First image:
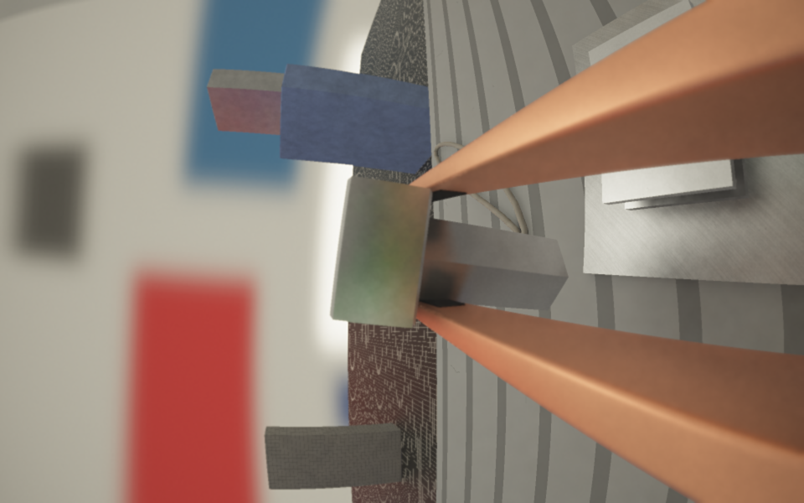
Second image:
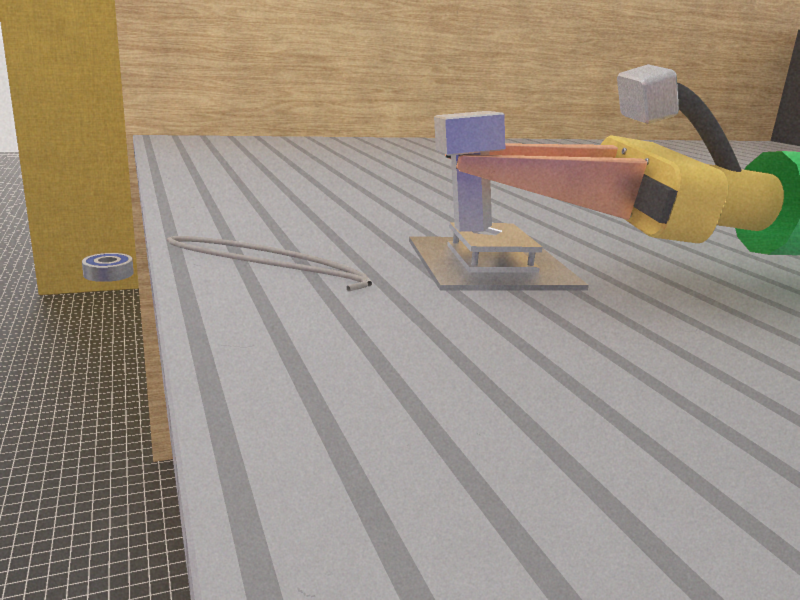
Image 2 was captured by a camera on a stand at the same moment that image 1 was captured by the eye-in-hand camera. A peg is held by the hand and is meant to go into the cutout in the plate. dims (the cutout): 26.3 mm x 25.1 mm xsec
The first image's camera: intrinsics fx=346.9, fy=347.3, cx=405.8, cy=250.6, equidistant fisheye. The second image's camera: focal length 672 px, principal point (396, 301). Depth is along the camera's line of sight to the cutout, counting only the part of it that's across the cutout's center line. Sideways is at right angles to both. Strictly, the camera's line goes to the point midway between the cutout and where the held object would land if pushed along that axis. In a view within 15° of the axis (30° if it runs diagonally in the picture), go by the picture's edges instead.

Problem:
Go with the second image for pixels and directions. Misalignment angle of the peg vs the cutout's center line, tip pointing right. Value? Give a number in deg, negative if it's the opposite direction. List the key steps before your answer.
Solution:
Tip at (472, 227)
50 mm back along its center line: (469, 154)
If it were straight, that would be at (480, 154)
The difference has a component of 10.6 px left
At about 1.51 px/mm, that's 10.6 / 1.51 = 7.0 mm
Its tail end leans asin(7.0 / 50) = 8° that way, so its tip points right
Final answer: 8
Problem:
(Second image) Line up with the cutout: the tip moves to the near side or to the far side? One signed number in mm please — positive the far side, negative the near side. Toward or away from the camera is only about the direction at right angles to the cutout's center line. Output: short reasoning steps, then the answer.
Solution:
The second image: tip at (472, 227), cutout at (485, 230)
The first image: tip at (546, 274), cutout at (638, 82)
Let g be the gap along the axis, d the offset away from the second image's camera, and s the offset to the right in the second image
s ≈ -9.3 mm
In the second image it looks 1.2 mm out along the axis: 0.97 g + 0.25 d = 1.2
In the first image it looks 74.1 mm across the axis (down is positive): -0.87 d - 0.5 s = 74.1
Solving: g = 21.8 mm, d = -79.8 mm
Final answer: 79.8
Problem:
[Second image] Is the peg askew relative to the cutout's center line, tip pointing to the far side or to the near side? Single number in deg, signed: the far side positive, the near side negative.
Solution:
-2
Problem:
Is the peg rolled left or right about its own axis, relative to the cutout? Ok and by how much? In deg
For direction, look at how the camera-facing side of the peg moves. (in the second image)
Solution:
Left, 2°
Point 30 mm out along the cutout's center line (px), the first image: (586, 50)
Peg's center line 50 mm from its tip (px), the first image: (417, 257)
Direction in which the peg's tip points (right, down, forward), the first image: [0.97, 0.13, 0.20]
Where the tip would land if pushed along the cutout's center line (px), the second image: (469, 257)
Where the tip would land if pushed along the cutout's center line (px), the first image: (584, 275)
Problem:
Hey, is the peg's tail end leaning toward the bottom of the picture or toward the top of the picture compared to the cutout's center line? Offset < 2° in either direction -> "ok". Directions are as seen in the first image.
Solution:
ok
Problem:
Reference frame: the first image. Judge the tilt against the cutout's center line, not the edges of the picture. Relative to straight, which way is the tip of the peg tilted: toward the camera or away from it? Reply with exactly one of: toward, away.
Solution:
toward
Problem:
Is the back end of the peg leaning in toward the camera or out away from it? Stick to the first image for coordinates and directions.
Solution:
away
